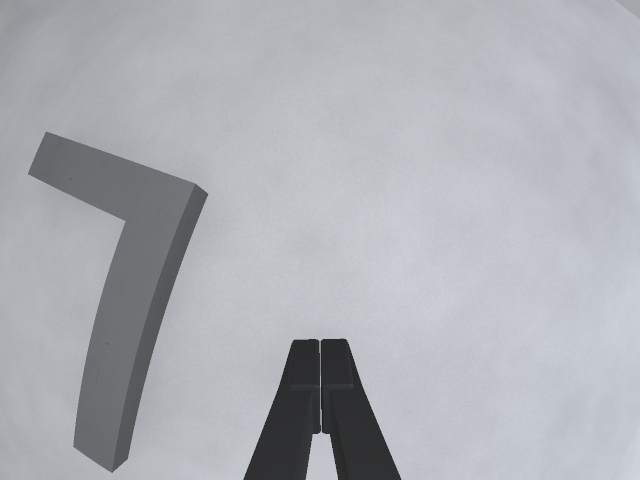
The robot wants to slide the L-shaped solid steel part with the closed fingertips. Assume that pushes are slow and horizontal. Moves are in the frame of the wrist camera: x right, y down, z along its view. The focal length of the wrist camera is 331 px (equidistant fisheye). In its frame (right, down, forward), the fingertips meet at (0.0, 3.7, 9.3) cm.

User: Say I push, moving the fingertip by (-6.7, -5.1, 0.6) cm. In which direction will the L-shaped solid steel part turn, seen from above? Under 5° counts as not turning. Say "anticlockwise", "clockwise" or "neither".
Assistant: anticlockwise
